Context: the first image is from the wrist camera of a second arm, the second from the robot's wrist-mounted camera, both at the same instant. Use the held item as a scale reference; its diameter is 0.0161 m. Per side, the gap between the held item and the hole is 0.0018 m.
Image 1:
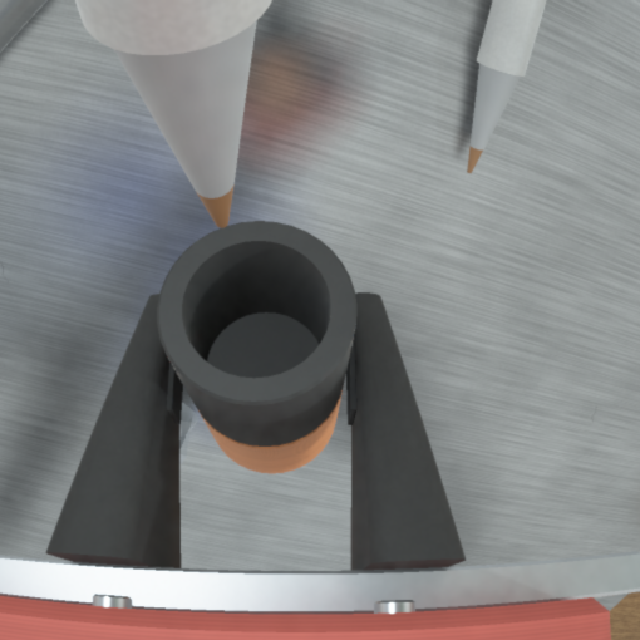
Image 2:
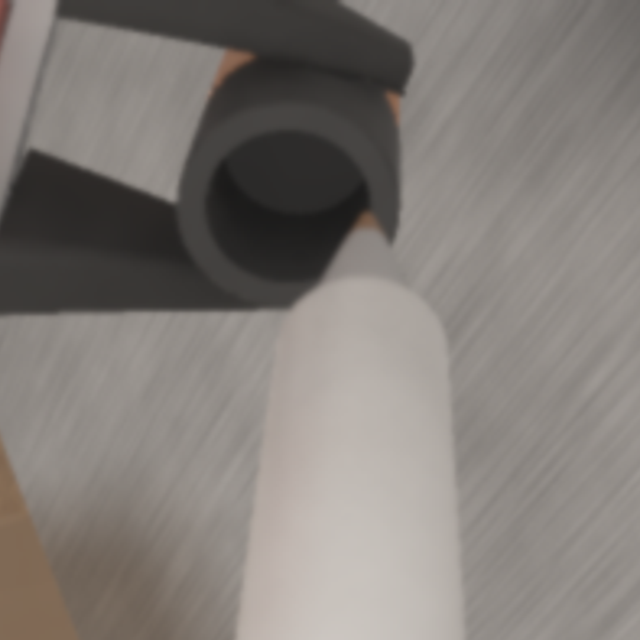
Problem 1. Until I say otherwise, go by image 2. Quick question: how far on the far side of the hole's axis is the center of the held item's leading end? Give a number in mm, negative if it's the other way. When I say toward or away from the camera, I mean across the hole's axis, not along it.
-2

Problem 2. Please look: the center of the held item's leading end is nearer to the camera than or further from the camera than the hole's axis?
nearer
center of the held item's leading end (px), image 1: (222, 222)
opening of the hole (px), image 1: (255, 306)
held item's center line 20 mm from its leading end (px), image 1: (202, 122)
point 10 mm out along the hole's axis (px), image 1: (250, 271)
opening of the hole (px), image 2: (287, 207)
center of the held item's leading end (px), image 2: (367, 219)
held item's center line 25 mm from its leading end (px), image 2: (364, 303)
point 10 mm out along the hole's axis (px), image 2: (282, 237)
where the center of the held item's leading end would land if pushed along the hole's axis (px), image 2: (368, 199)
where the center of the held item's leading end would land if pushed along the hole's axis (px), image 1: (227, 248)
